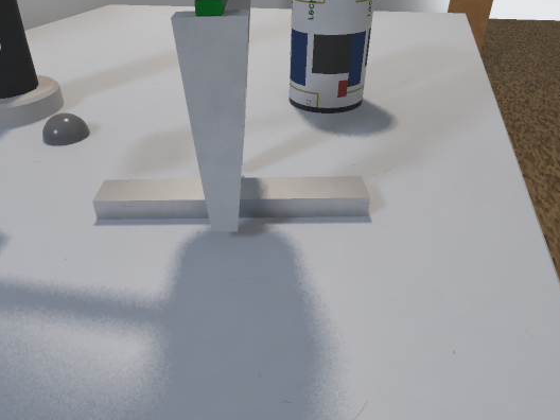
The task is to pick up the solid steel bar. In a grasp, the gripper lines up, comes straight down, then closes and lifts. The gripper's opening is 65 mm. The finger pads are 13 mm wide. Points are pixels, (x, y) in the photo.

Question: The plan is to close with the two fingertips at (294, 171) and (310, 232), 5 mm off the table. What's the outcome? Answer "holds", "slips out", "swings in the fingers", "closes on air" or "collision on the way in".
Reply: holds
